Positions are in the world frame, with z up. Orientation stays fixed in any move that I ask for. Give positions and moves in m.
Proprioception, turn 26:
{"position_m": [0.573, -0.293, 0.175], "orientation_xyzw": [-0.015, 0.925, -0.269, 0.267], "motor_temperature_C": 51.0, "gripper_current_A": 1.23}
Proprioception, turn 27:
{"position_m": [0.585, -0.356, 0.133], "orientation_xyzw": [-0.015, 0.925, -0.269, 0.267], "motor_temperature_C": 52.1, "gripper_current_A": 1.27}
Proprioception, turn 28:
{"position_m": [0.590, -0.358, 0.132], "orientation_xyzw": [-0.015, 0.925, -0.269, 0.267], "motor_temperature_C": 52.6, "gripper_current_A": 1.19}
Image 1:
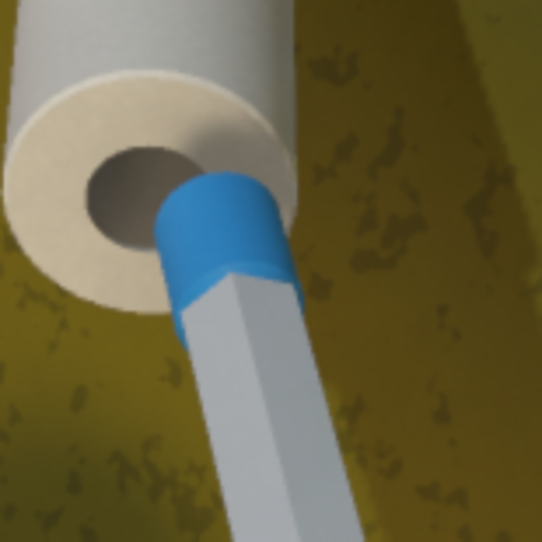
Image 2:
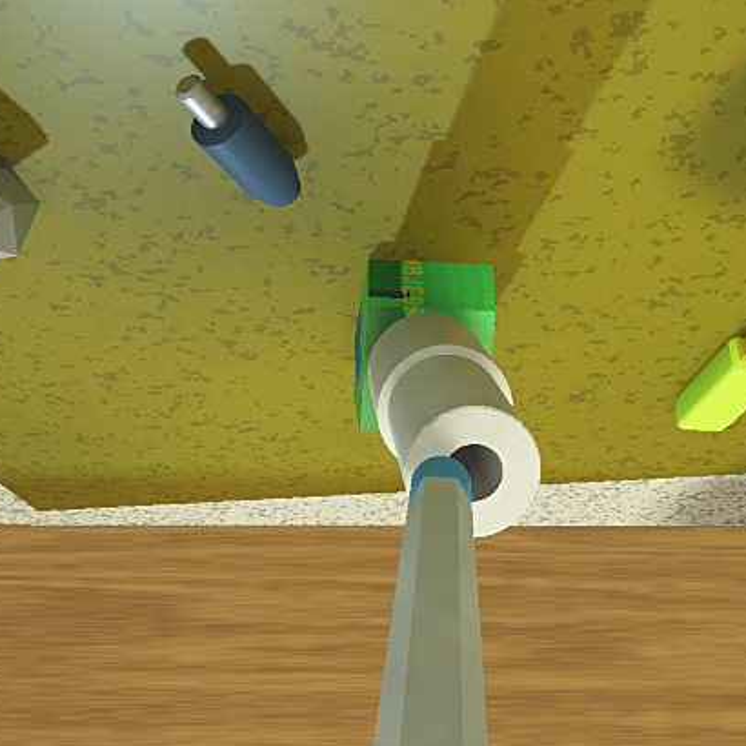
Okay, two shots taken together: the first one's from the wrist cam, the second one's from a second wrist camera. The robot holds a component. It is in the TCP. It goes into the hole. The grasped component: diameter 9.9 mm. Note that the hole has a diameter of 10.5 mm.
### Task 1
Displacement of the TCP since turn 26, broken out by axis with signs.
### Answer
[0.017, -0.065, -0.043]
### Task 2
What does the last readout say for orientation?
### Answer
[-0.015, 0.925, -0.269, 0.267]
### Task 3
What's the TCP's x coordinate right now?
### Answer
0.590
